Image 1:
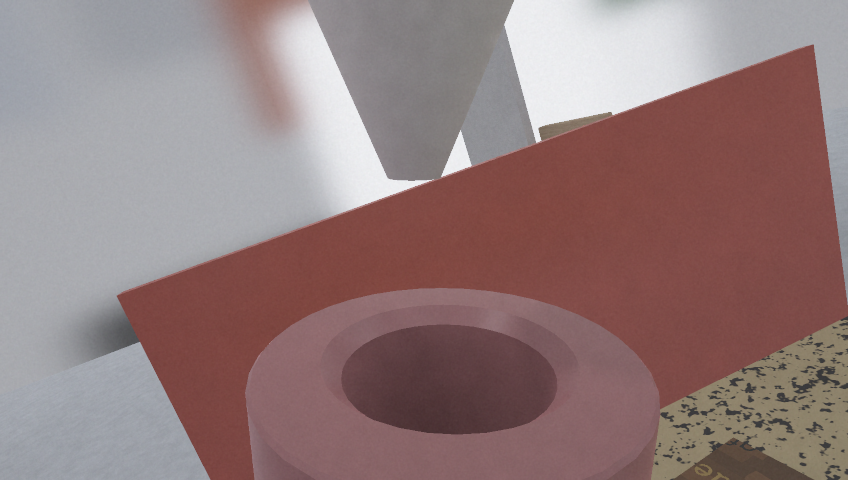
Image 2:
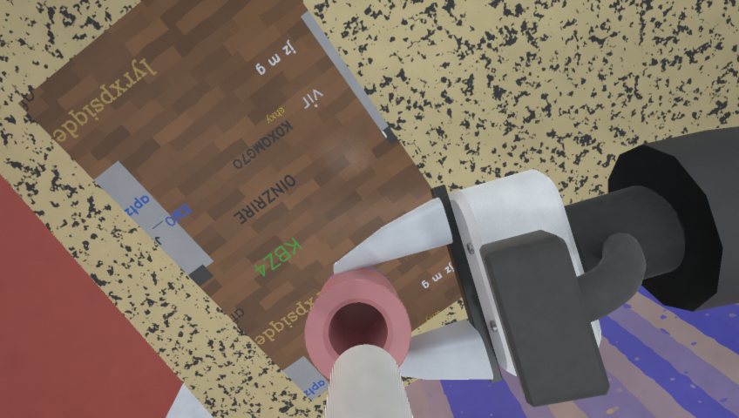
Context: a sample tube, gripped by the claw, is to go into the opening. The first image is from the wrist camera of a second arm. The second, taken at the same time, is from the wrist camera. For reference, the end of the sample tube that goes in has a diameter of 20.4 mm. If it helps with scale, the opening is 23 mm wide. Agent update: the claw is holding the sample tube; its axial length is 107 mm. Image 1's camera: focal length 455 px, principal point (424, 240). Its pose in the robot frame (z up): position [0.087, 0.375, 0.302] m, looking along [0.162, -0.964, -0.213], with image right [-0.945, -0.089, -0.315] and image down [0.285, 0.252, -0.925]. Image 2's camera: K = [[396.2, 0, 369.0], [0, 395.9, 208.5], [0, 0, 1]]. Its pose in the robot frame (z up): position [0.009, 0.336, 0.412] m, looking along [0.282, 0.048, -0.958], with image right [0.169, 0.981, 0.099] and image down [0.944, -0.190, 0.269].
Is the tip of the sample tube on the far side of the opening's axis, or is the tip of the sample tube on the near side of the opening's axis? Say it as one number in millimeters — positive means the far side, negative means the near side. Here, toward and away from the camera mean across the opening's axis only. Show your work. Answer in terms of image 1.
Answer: Image 1: tip at (414, 177), opening at (448, 352)
Image 2: tip at (364, 358), opening at (358, 333)
Let g be the gap along the axis, d the offset away from image 1's camera, and s the offset to the right in image 1
s ≈ -3.5 mm
In image 1 it looks 16.1 mm out along the axis: 0.88 g + 0.47 d + 0.02 s = 16.1
In image 2 it looks 2.0 mm across the axis (right is positive): -0.97 d - 0.26 s = 2.0
Solving: g = 19.0 mm, d = -1.1 mm
=> -1.1
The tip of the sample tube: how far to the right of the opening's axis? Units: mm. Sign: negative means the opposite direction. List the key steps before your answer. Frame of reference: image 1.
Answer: Tip at (414, 177), opening at (448, 352)
Gap along the axis ≈ 18.9 mm
Pushed straight in, it lands at (415, 357)
Its miss has a component of 33.1 px left
Scale that way ≈ 9.38 px/mm
Offset = 33.1 / 9.38 = 3.5 mm
=> -3.5
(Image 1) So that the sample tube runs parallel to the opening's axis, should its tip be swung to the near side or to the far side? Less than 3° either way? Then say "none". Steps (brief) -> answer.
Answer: If it were straight, the sample tube would be seen about 84° from end-on
It's seen about 84° from end-on
Its rear end leans 84 - 84 = 0°
=> none
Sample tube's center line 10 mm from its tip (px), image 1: (412, 66)
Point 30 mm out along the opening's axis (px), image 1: (452, 54)
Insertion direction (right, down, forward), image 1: [0.00, 0.97, 0.24]
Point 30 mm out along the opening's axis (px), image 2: (358, 360)
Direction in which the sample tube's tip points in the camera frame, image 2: [-0.03, 0.03, 1.00]
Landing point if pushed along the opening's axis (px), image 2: (363, 341)
